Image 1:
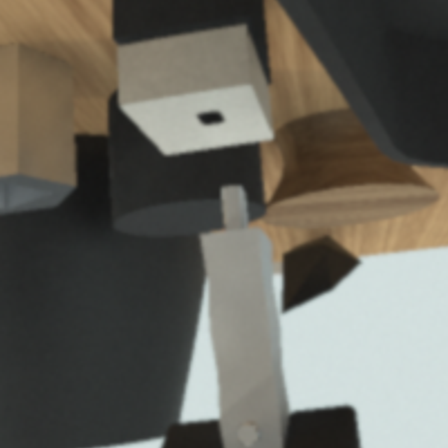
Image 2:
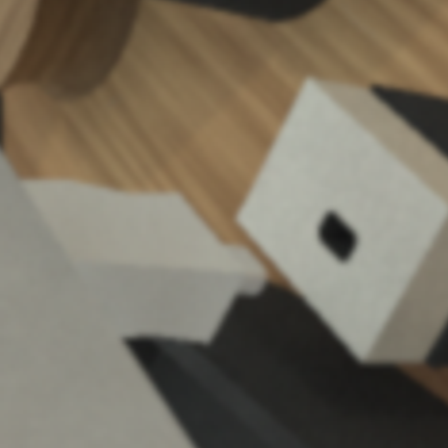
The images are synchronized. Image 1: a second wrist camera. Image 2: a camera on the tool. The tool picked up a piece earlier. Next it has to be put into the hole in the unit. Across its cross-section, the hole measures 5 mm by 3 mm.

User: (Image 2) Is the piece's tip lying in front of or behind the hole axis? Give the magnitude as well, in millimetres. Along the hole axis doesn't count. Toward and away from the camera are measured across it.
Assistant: 1 mm in front
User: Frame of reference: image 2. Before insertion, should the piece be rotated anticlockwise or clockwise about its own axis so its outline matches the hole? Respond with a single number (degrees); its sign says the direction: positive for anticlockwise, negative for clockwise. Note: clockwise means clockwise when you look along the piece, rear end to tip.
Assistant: 0
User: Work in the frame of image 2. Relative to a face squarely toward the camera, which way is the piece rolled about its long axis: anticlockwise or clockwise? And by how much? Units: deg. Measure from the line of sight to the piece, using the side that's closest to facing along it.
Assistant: 34 degrees clockwise
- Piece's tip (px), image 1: (233, 190)
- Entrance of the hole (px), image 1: (211, 118)
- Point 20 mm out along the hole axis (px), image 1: (224, 269)
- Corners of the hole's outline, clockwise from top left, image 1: (195, 113), (218, 110), (225, 122), (203, 125)
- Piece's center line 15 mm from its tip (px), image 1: (245, 311)
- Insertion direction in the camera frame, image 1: [-0.12, -0.99, 0.07]
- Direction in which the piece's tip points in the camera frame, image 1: [-0.12, -0.99, 0.08]
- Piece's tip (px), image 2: (250, 270)
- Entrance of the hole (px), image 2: (337, 236)
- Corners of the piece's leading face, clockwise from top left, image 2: (243, 243), (270, 274), (257, 297), (231, 266)
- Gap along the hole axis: 11 mm
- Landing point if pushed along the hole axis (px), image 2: (340, 275)
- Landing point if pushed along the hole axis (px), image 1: (226, 109)
